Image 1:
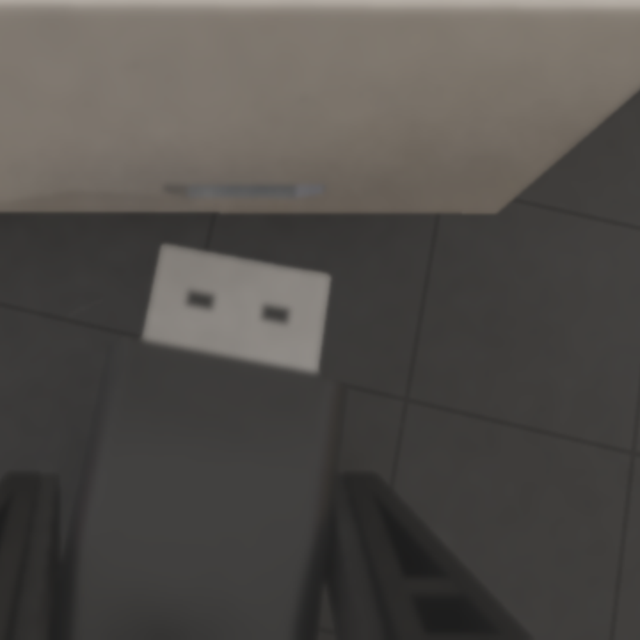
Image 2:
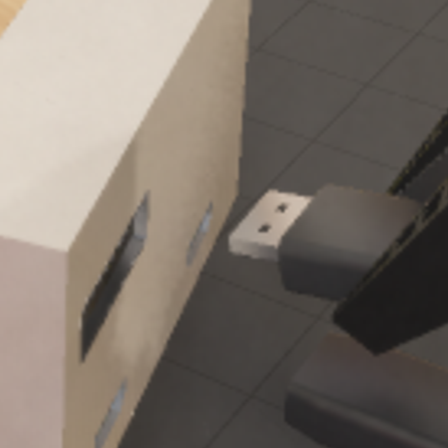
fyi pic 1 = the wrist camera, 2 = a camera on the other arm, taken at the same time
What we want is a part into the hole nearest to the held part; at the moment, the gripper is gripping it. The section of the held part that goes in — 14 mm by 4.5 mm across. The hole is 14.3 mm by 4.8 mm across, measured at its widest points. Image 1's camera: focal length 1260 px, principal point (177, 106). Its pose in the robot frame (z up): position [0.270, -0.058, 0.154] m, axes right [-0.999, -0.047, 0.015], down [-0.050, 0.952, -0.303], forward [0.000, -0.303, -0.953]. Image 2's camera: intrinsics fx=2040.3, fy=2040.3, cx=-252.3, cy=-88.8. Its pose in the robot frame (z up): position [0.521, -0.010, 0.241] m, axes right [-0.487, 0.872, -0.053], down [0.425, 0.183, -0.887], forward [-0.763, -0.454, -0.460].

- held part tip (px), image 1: (244, 267)
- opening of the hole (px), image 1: (243, 191)
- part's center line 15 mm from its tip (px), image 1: (213, 445)
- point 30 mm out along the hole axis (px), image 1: (249, 546)
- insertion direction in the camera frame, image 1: [0.00, -0.95, 0.30]
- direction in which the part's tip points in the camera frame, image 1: [0.18, -0.87, 0.46]
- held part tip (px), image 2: (249, 225)
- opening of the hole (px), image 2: (199, 237)
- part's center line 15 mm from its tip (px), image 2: (342, 243)
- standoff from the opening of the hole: 7.7 mm
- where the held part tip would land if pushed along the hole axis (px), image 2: (200, 214)
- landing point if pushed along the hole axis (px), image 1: (242, 178)

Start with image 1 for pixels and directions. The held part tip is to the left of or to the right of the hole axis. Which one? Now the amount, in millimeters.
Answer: 0.1 mm left

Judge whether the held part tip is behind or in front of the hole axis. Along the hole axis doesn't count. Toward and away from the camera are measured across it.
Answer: in front

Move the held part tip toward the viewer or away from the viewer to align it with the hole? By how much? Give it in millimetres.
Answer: 4.7 mm away

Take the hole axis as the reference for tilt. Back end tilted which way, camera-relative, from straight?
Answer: Toward the camera.

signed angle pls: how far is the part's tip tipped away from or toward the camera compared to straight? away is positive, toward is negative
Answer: +11°

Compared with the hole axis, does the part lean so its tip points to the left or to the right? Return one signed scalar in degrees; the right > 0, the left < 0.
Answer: 10

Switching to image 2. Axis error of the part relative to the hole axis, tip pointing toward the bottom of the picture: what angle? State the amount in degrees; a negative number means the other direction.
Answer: 2
